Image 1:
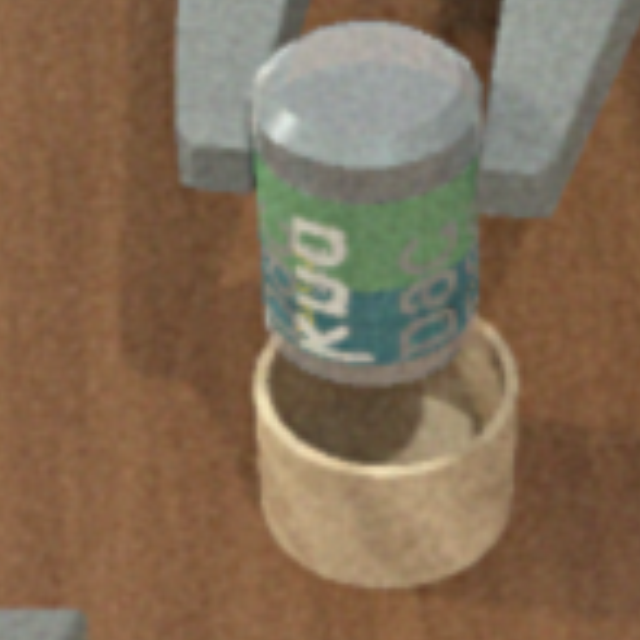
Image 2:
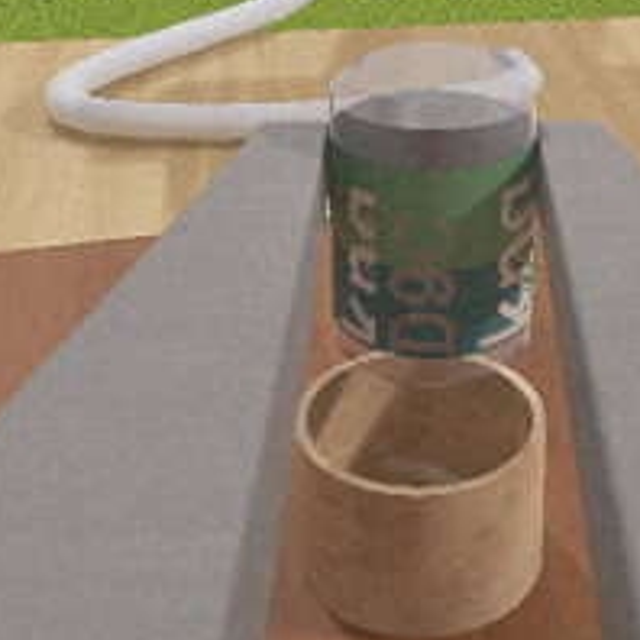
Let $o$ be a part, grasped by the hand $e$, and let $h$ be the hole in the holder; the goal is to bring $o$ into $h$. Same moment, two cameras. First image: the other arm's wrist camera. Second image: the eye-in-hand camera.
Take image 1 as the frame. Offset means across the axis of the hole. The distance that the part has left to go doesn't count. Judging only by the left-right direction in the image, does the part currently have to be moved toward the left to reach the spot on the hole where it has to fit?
No
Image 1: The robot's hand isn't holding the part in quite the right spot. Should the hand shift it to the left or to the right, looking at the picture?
It should shift it to the right.
